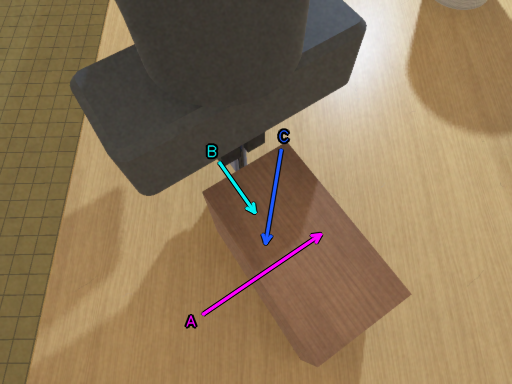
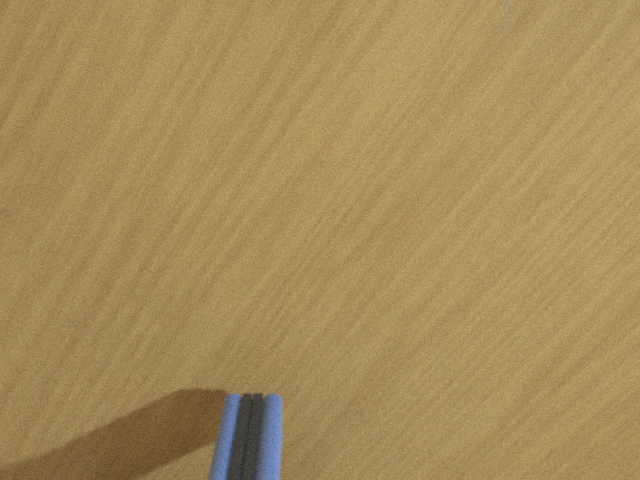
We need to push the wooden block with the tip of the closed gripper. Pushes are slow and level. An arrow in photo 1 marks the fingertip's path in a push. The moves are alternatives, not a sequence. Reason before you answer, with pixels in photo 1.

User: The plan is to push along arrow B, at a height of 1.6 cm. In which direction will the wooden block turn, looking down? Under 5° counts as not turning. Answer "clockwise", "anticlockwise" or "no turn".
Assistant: Center of mass: (294, 256)
Path: (219, 162) to (254, 212)
The line of the push goes through the center of mass.
That leaves almost no lever to turn it.
Answer: no turn

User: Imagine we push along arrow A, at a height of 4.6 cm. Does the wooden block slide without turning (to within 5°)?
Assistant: Center of mass: (294, 256)
Path: (203, 314) to (320, 234)
The line of the push goes through the center of mass.
That leaves almost no lever to turn it.
Answer: Yes.
